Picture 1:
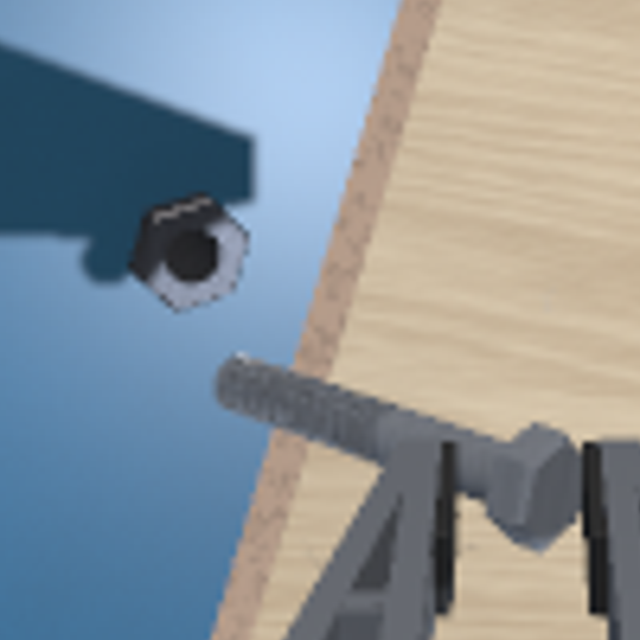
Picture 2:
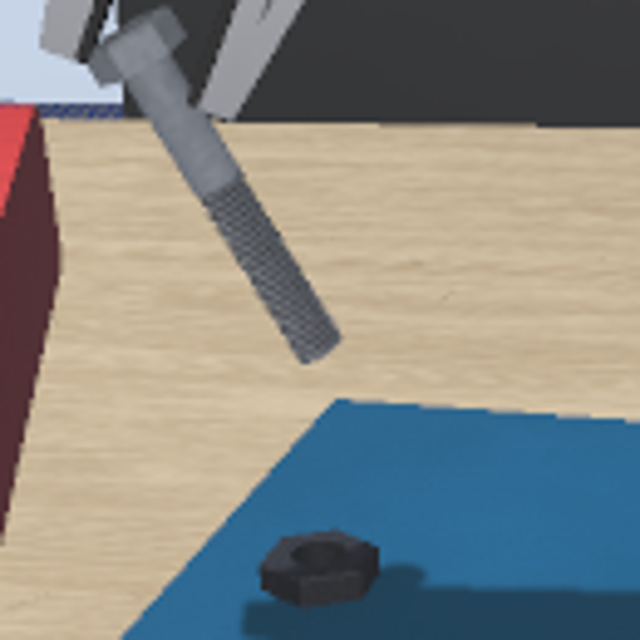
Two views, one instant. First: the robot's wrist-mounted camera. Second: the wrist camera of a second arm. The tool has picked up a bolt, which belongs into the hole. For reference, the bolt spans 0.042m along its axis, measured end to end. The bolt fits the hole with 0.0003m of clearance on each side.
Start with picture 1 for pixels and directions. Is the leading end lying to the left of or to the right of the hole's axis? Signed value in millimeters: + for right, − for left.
-1.3

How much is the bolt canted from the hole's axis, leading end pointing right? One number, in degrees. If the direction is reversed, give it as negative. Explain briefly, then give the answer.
Leading end at (233, 381)
30 mm back along its center line: (453, 458)
If it were straight, that would be at (320, 508)
The difference has a component of 147.4 px right
At about 10.75 px/mm, that's 147.4 / 10.75 = 13.7 mm
Its back end leans asin(13.7 / 30) = 27° that way, so its leading end points left
Final answer: -27

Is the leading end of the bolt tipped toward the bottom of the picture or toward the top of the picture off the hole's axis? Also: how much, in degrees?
Down, 1°

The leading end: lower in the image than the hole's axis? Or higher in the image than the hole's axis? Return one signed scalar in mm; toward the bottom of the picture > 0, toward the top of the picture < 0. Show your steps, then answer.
Leading end at (233, 381), hole at (193, 256)
Gap along the axis ≈ 22.1 mm
Pushed straight in, it lands at (185, 310)
Its miss has a component of 52.1 px toward the bottom of the picture
Scale that way ≈ 8.28 px/mm
Offset = 52.1 / 8.28 = 6.3 mm
Final answer: 6.3
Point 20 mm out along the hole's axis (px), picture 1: (238, 315)
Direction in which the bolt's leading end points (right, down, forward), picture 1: [-0.78, -0.12, 0.62]
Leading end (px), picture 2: (321, 349)
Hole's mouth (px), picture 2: (319, 553)
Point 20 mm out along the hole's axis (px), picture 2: (310, 387)
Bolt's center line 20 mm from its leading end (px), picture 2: (230, 202)
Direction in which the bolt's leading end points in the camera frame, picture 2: [0.49, 0.83, 0.28]
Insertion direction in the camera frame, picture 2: [0.04, 0.96, 0.28]
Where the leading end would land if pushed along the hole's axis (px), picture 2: (330, 529)

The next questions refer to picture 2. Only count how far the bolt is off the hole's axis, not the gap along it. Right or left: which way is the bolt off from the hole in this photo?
It's off to the right.

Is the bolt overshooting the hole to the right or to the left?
right
